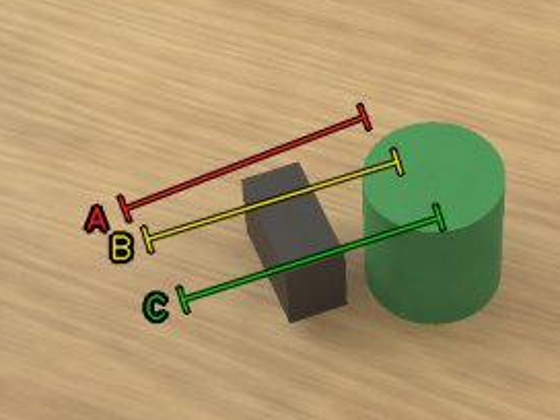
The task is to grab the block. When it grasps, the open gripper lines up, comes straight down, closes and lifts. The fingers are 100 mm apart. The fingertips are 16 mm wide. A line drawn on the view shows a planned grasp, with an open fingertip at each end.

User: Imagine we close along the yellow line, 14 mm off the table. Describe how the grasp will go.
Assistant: It's held firmly, and lifts cleanly.
